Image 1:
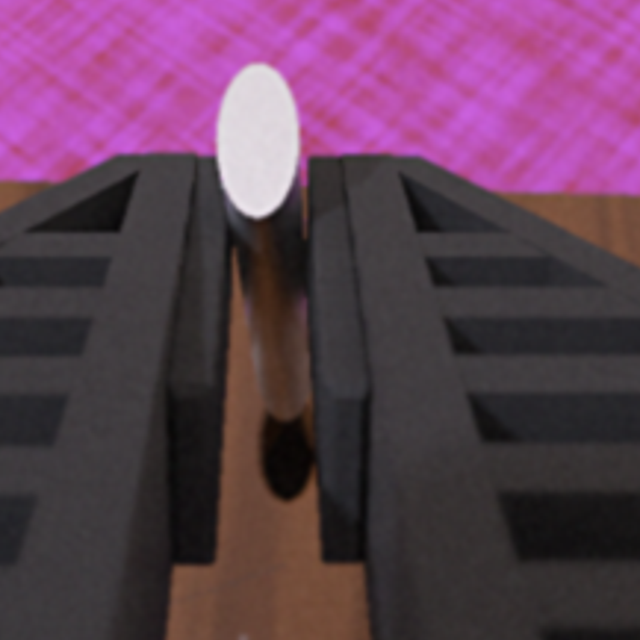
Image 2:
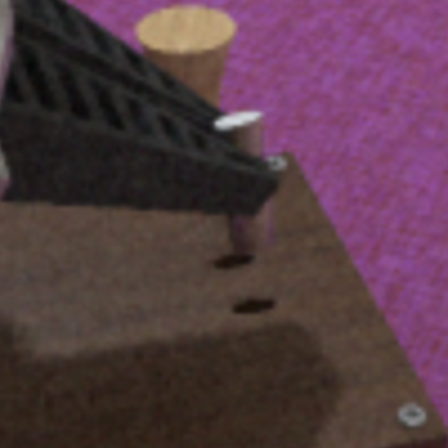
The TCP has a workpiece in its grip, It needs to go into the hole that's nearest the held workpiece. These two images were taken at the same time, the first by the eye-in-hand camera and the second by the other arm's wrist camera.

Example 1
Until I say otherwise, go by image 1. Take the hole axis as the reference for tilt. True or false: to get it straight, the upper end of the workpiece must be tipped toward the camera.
False
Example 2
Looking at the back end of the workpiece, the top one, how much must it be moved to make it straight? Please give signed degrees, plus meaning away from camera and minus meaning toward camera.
+5°
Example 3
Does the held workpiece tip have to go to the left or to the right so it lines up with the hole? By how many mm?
0.1 mm right
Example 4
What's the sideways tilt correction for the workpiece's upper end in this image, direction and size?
Right, 2°
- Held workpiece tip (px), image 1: [284, 358]
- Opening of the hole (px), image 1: [288, 442]
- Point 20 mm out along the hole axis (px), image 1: [285, 316]
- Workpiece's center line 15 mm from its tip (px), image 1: [273, 262]
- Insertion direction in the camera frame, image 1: [-0.02, 0.52, 0.85]
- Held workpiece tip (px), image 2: [253, 248]
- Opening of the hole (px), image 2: [253, 305]
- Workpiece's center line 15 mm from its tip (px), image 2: [245, 183]
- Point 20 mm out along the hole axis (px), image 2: [252, 223]
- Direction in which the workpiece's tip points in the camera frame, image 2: [0.05, 0.73, 0.68]
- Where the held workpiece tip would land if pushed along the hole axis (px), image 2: [253, 305]
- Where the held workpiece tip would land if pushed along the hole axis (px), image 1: [287, 442]
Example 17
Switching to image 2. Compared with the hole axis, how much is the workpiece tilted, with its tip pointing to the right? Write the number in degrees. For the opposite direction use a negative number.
5
